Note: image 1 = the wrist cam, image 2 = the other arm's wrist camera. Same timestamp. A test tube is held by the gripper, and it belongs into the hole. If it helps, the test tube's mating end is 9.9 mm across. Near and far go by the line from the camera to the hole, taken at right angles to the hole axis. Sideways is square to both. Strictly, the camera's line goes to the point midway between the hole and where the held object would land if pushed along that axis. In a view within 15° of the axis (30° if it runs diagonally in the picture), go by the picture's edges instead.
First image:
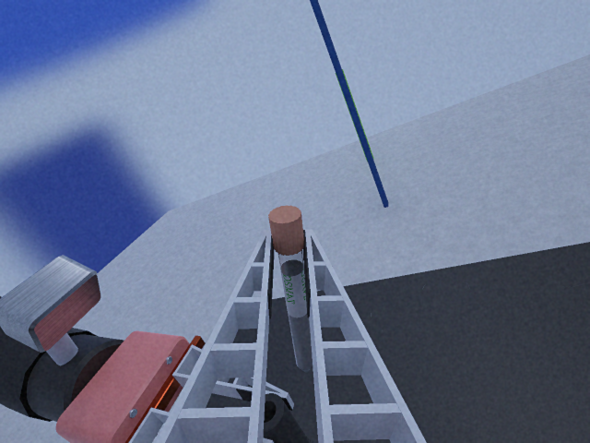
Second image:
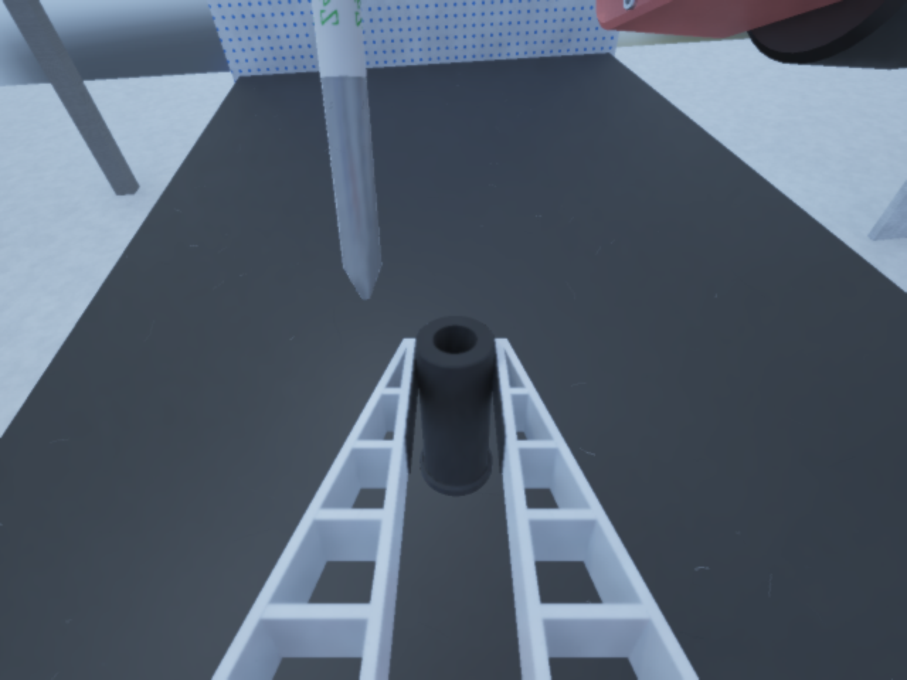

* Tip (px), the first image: (306, 370)
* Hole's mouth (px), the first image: (266, 411)
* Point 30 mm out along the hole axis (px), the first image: (242, 378)
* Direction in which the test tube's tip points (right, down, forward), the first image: [0.09, 0.83, 0.55]
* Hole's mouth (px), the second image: (454, 339)
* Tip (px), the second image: (365, 297)
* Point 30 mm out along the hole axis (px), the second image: (453, 225)
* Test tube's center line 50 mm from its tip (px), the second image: (344, 86)
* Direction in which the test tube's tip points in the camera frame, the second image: [0.01, 0.91, 0.42]
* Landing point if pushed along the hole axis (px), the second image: (366, 301)
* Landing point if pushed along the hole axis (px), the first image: (307, 371)

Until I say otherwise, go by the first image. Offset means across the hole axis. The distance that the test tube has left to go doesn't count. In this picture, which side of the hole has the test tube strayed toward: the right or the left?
It has strayed toward the right.

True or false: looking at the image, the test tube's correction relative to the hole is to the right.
False

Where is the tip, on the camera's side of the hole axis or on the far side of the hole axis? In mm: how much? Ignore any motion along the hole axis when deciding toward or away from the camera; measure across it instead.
Far side, 2.9 mm

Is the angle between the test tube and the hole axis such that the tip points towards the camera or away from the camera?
Away

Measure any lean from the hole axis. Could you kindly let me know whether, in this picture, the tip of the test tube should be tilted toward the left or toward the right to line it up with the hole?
The tip should be tilted toward the right.

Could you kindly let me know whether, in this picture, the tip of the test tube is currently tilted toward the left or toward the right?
The tip is tilted toward the left.
